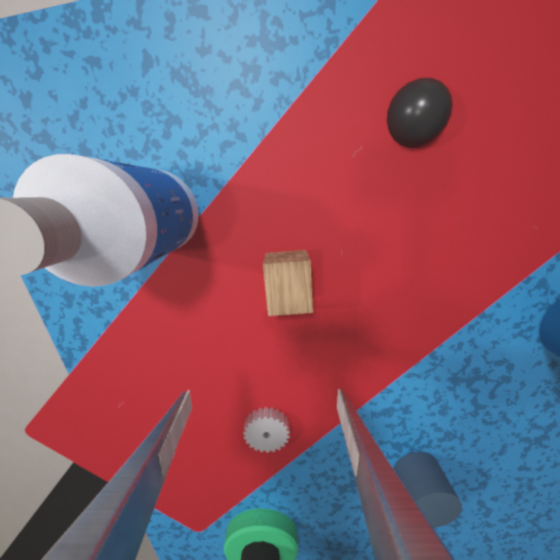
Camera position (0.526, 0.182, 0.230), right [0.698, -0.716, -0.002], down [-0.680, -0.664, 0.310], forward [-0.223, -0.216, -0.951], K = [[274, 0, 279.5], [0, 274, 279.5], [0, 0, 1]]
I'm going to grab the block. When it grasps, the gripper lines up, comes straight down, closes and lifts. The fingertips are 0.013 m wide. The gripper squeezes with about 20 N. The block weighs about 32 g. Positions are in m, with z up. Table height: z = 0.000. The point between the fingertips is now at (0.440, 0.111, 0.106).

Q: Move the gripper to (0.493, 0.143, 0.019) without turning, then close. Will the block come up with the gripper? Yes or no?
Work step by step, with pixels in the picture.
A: Open fingertips: (234, 258) and (338, 257)
Their height above the table: 0.019 m
Way in: clear.
The fingers overlap it by 0.018 m from their tips.
Width at the pads: 0.034 m
Once gripped, the pads press on it head-on.
Weight: about 32 g
Center of mass: (288, 281), 0.019 m horizontally from the middle of where it's gripped
The pads can hold that.
Answer: Yes
